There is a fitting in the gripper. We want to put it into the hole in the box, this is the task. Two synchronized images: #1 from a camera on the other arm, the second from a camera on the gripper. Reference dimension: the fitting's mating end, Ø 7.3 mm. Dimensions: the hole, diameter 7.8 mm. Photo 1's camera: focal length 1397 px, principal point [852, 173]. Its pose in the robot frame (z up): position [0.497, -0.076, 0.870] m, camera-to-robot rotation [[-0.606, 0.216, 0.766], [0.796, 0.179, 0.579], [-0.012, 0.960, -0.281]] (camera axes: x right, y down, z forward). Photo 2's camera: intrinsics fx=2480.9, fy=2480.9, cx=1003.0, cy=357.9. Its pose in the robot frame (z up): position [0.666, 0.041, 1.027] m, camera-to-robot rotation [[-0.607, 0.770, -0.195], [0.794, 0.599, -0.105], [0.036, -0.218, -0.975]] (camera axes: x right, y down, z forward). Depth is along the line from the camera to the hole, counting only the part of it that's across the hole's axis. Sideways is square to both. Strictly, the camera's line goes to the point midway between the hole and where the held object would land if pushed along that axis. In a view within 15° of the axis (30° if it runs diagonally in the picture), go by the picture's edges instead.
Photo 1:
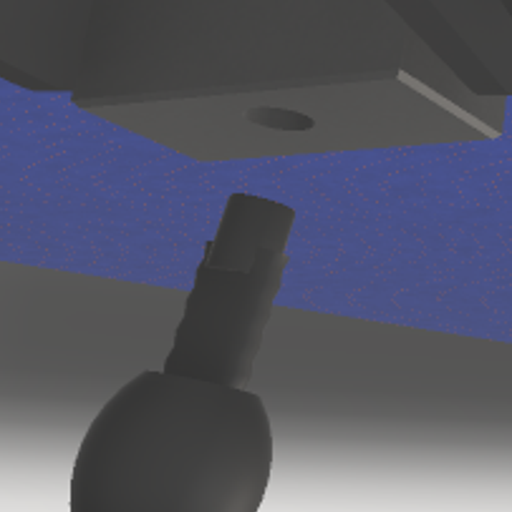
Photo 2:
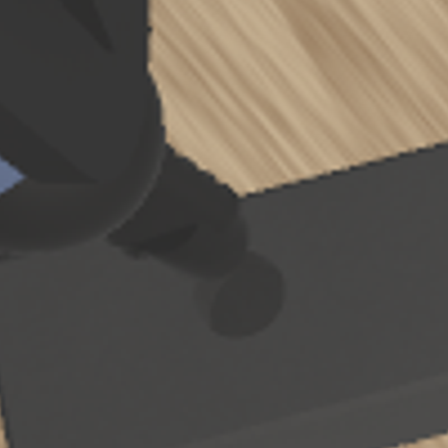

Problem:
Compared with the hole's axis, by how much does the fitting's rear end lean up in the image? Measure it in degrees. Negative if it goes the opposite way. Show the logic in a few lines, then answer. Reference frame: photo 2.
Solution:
Tip at [208, 240]
10 mm back along its center line: [150, 203]
If it were straight, that would be at [171, 201]
The difference has a component of 1.2 px down in the image
At about 12.35 px/mm, that's 1.2 / 12.35 = 0.1 mm
Its rear end leans asin(0.1 / 10) = 1° that way, so its tip points up in the image
Answer: -1
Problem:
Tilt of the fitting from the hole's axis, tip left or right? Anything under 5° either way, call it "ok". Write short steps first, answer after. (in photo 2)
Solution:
Tip at [208, 240]
10 mm back along its center line: [150, 203]
If it were straight, that would be at [171, 201]
The difference has a component of 21.0 px left
At about 13.01 px/mm, that's 21.0 / 13.01 = 1.6 mm
Its rear end leans asin(1.6 / 10) = 9° that way, so its tip points right
Answer: right
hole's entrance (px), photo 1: [279, 119]
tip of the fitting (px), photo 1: [263, 203]
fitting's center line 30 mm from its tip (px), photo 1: [175, 468]
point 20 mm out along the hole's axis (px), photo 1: [251, 286]
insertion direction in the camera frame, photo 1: [0.03, -0.95, 0.31]
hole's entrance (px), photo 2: [238, 293]
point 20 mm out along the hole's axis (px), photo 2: [167, 222]
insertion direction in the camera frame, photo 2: [-0.02, 0.25, 0.97]
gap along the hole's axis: 10.8 mm
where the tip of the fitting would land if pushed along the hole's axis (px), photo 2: [245, 277]
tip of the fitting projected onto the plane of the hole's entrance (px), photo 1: [278, 114]
